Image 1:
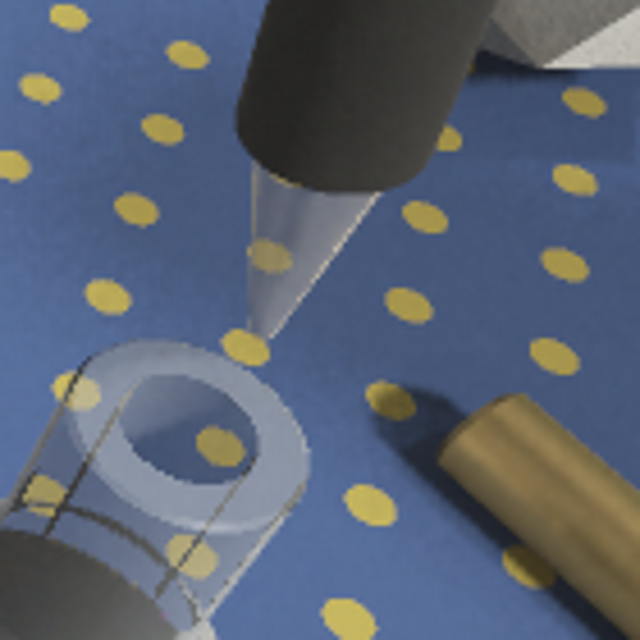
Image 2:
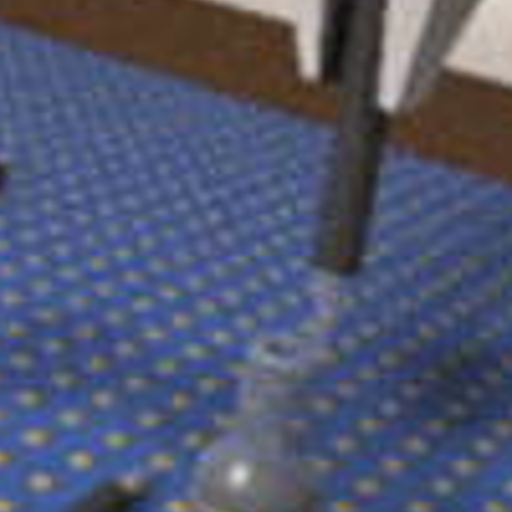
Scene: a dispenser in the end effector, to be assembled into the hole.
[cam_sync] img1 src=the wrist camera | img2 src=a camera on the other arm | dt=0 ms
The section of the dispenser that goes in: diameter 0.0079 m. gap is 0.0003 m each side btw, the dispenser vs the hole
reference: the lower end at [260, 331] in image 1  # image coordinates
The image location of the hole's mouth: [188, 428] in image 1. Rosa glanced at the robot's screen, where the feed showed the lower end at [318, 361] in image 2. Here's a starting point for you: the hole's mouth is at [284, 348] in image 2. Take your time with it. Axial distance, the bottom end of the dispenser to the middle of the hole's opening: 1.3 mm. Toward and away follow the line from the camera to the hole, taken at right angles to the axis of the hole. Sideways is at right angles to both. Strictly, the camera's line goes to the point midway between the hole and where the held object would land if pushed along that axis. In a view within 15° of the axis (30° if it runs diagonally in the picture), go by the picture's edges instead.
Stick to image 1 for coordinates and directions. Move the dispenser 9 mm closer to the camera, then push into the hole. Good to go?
Not yet. Tilt the dispenser's top 8 degrees right and 7 degrees farther from the camera, pivoting on its lower end. Then make that move, and slide it straight in.
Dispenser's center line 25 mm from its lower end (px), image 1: [355, 63]
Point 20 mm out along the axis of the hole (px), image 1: [320, 223]
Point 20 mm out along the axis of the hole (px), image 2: [302, 258]
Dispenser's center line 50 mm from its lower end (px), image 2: [363, 114]
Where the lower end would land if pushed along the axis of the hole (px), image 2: [317, 367]
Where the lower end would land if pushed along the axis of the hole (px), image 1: [252, 344]
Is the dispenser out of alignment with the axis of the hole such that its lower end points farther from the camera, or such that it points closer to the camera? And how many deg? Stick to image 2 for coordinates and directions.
Closer, 10 degrees
